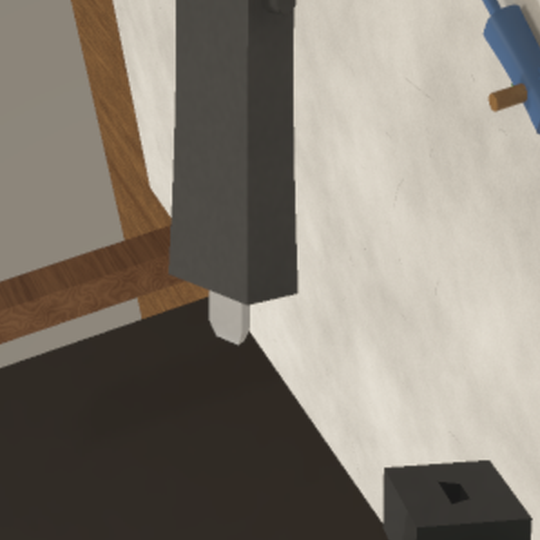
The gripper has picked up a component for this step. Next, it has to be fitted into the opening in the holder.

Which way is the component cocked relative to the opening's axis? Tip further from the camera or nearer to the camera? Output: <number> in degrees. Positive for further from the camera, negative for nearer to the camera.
1
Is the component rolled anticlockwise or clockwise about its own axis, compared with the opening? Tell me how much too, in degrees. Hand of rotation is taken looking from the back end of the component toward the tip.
anticlockwise, 32°
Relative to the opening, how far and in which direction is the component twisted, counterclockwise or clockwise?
It's twisted 32° counterclockwise.
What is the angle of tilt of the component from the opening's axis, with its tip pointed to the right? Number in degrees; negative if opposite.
-2
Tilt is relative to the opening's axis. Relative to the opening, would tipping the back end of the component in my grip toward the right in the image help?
No
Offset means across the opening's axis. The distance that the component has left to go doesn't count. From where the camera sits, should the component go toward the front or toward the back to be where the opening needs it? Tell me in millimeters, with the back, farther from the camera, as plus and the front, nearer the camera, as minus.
-7.3 mm
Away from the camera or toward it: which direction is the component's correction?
Toward the camera.
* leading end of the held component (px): x=232, y=339
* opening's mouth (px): x=454, y=491
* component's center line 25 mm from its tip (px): x=233, y=45
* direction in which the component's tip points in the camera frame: [-0.02, 0.88, 0.47]
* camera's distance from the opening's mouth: 12.8 cm
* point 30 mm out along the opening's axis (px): x=469, y=142
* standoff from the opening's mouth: 11.8 mm
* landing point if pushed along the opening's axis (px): x=236, y=460
